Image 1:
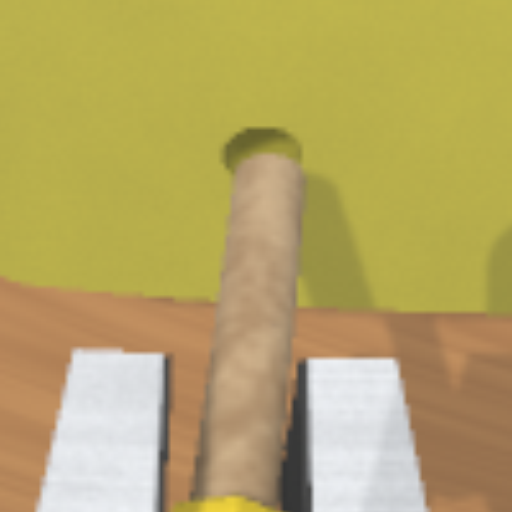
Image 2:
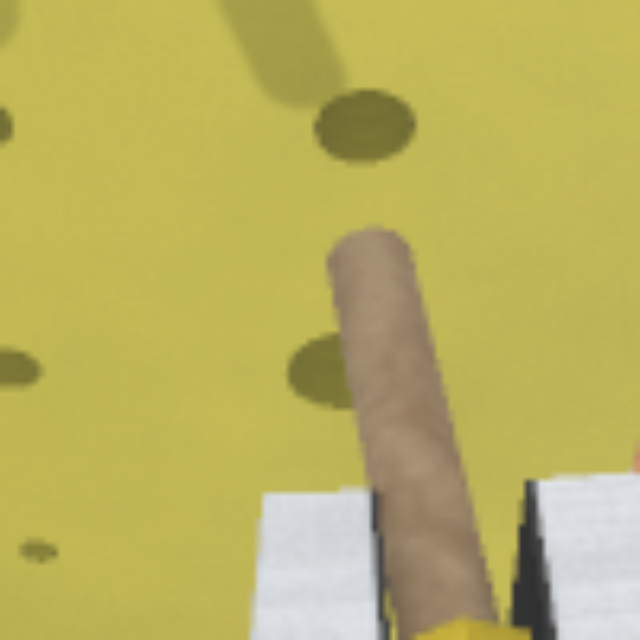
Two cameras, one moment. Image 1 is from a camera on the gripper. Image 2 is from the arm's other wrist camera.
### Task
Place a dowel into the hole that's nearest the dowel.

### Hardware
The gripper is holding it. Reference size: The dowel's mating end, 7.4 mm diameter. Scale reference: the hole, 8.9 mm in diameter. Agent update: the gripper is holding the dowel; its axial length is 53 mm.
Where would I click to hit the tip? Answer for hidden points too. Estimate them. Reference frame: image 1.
(270, 176)

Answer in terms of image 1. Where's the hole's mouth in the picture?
(262, 155)

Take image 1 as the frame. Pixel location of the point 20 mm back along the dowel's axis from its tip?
(253, 329)

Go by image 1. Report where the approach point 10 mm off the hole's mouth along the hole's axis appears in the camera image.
(263, 221)

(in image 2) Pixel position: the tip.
(368, 255)

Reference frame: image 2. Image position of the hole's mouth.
(364, 127)

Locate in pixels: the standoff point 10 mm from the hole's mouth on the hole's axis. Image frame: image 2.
(371, 208)

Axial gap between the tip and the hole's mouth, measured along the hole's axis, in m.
0.0095 m

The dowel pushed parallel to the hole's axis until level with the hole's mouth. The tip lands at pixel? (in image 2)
(362, 178)

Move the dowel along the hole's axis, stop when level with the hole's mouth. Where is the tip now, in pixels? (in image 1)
(268, 114)

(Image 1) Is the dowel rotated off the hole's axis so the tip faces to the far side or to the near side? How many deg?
1 deg to the near side

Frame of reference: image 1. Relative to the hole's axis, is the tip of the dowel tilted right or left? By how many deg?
5 deg right

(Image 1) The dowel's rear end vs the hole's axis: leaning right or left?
left

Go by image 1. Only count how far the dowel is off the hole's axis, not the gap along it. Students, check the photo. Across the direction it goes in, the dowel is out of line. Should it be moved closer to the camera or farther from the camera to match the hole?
Farther

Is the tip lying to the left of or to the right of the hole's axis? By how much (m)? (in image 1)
0.0008 m right

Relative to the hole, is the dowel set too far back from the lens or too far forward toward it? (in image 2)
Too far back from the lens, 6.3 mm.

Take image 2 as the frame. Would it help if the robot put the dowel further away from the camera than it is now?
No
